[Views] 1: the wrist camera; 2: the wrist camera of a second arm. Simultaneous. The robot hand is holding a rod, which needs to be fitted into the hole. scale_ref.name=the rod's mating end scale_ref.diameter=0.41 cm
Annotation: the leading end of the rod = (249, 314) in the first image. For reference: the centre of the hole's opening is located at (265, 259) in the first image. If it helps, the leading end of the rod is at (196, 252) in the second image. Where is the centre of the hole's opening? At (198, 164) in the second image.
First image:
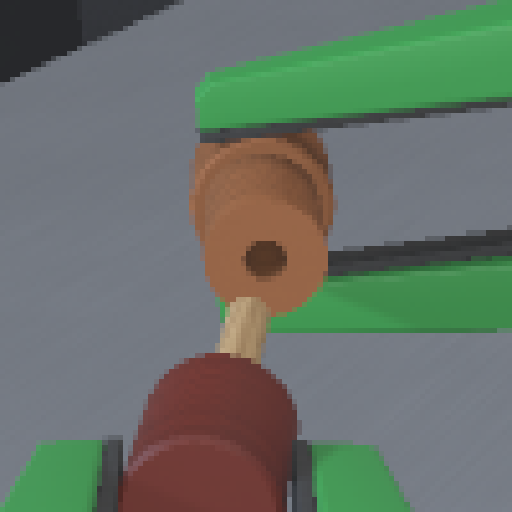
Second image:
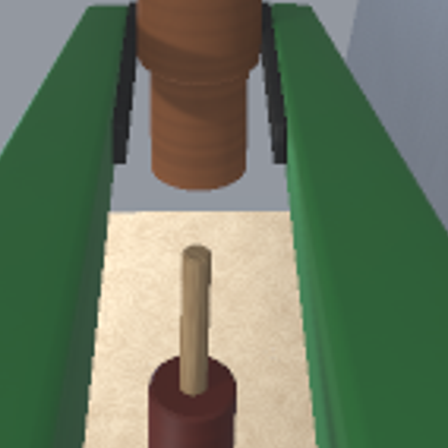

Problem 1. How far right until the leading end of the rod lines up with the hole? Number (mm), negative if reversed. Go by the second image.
0
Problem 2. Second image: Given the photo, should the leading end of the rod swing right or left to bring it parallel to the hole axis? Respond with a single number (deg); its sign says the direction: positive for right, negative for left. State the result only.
-1
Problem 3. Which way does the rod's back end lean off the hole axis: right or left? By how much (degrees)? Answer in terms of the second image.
1° left
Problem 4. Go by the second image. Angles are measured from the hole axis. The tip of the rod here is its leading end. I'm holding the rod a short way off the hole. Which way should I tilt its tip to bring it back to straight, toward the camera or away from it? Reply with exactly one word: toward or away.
away
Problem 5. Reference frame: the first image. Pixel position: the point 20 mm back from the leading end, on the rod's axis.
(228, 398)
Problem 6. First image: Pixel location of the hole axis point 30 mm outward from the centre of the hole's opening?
(272, 377)
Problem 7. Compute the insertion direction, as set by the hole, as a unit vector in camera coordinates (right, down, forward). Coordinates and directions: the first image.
[0.05, -0.39, 0.92]
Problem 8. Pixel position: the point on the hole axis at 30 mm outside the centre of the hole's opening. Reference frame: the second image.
(197, 349)
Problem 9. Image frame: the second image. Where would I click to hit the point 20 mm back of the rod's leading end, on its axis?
(193, 358)
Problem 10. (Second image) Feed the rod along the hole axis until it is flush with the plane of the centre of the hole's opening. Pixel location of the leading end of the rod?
(197, 157)
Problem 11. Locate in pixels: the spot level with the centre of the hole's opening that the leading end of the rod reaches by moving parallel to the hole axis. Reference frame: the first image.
(247, 259)
